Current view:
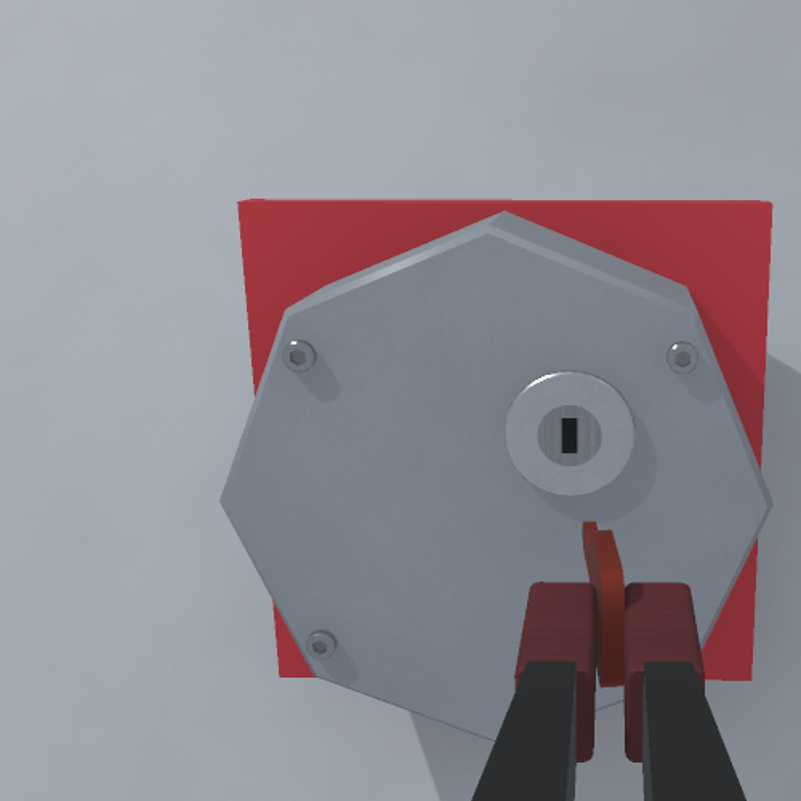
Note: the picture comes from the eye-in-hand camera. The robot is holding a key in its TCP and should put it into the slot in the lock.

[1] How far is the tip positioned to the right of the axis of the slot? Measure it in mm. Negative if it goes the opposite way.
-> +5.0

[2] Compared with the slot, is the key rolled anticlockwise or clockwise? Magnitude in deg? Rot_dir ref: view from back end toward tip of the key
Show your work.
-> Across its tip, its midline runs from [582, 528] to [594, 528]
Matched to the slot, that would run from [582, 528] to [594, 528]
So it's rolled about 0°
So: 0°

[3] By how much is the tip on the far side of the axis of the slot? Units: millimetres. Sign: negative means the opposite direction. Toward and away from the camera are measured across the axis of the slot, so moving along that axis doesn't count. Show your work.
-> Tip at [588, 528], slot at [569, 436]
Gap along the axis ≈ 9.7 mm
Pushed straight in, it lands at [589, 507]
Its miss has a component of 69.1 px further from the camera
Scale that way ≈ 4.92 px/mm
Offset = 69.1 / 4.92 = 14.0 mm
So: +14.0
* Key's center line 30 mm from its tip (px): [606, 609]
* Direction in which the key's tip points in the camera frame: [-0.11, -0.23, 0.97]
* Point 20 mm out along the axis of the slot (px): [564, 474]
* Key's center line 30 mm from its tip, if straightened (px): [583, 611]
